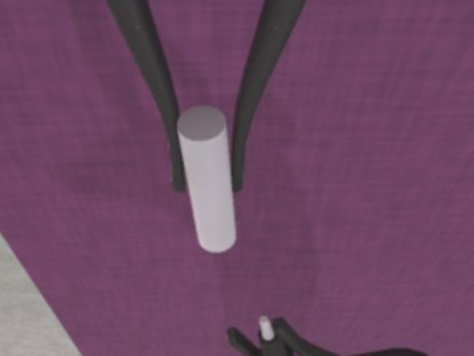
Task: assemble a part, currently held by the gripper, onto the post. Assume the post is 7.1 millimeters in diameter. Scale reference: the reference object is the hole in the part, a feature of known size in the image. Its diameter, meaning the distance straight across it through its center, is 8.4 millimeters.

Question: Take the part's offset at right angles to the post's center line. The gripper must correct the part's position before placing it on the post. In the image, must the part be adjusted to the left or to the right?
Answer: To the right
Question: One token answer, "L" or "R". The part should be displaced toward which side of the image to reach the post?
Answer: R
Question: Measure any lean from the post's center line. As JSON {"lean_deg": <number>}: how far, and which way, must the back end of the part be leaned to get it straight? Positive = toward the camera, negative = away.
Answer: {"lean_deg": -7}
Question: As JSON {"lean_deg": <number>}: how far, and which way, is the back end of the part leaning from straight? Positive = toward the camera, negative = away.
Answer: {"lean_deg": 7}
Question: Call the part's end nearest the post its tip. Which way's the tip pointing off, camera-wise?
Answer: Away from the camera.
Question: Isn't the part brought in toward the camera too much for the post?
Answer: No
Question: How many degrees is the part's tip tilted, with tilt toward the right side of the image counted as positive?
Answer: -7°
